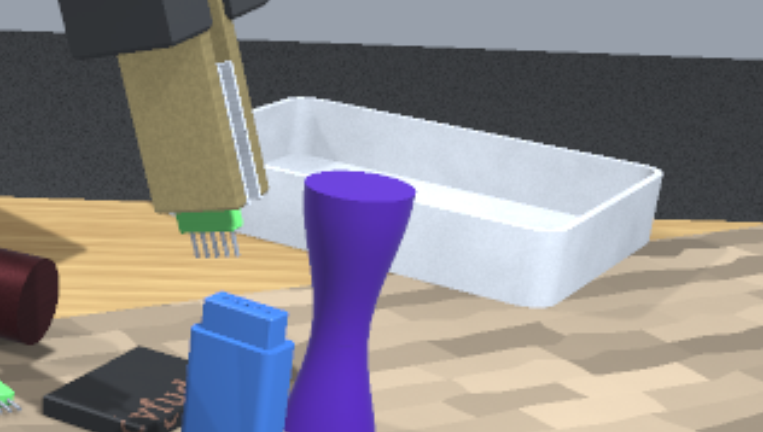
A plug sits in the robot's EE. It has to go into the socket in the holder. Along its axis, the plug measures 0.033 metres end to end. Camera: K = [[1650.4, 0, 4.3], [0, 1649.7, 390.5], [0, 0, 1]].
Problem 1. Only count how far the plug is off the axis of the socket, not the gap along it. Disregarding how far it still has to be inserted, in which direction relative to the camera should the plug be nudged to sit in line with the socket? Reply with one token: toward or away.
toward
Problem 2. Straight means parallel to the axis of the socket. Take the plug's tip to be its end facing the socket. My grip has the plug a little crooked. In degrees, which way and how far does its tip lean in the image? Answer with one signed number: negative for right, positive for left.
-18°
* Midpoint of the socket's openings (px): x=246, y=304
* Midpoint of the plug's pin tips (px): x=217, y=256
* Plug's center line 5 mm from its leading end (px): x=212, y=233
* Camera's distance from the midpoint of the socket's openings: 34.3 cm
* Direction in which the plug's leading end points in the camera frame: [0.26, 0.92, 0.31]
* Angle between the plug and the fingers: 0°
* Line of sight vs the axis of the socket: 70°
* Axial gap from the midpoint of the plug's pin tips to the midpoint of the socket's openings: 0.81 cm
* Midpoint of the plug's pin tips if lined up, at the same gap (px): x=250, y=266
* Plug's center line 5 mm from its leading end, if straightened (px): x=220, y=233
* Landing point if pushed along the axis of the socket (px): x=213, y=293
